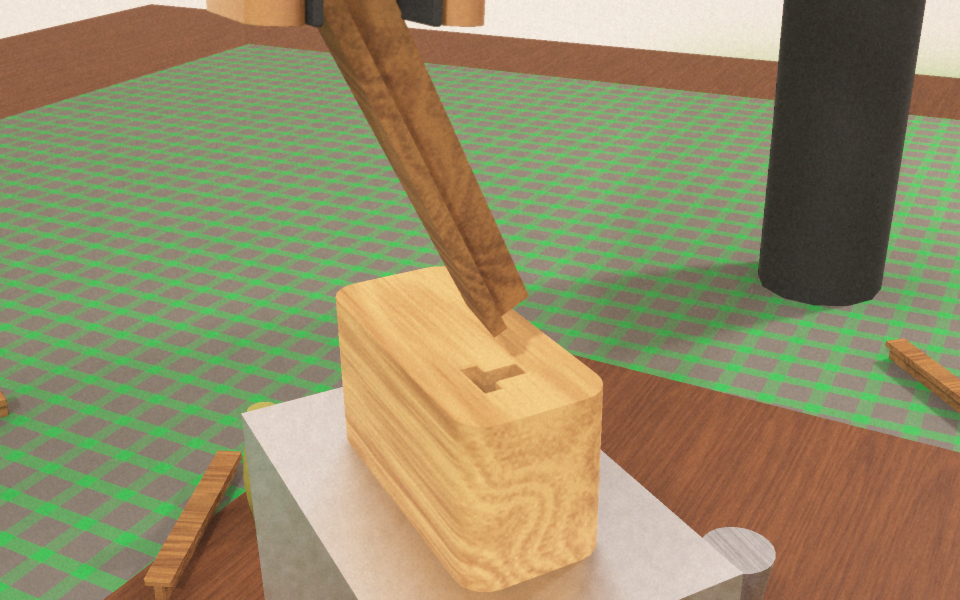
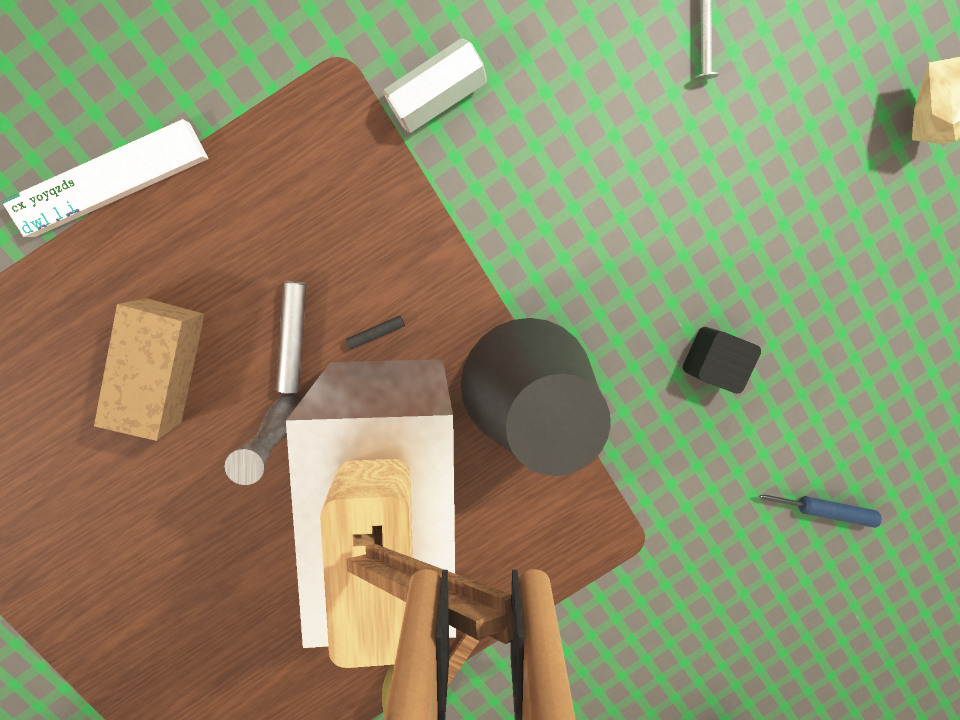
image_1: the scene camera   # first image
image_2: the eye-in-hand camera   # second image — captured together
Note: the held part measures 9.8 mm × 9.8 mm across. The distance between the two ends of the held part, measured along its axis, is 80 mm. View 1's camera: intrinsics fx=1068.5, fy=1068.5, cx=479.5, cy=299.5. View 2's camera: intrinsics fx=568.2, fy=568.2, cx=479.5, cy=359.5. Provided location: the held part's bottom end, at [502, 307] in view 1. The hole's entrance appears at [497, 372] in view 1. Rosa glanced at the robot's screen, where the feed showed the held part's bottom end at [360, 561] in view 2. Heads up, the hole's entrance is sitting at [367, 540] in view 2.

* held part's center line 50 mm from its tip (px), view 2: [431, 594]
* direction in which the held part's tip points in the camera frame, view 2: [-0.54, 0.12, 0.83]
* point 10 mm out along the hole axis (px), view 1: [496, 325]
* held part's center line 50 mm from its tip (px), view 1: [409, 119]
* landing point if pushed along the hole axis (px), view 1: [503, 371]
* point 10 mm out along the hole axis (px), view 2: [364, 555]
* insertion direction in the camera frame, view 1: [0.01, 0.90, 0.43]
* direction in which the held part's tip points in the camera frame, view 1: [0.29, 0.55, 0.78]
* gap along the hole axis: 13.3 mm
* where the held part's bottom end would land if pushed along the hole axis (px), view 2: [364, 540]
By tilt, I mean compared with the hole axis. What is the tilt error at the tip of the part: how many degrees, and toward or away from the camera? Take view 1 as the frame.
29° away from the camera
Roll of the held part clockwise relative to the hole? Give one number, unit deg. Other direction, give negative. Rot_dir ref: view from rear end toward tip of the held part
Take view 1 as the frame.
0
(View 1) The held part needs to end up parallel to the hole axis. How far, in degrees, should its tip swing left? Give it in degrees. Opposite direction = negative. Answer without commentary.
16
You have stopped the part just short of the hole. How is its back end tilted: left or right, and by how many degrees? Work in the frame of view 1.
Left, 16°
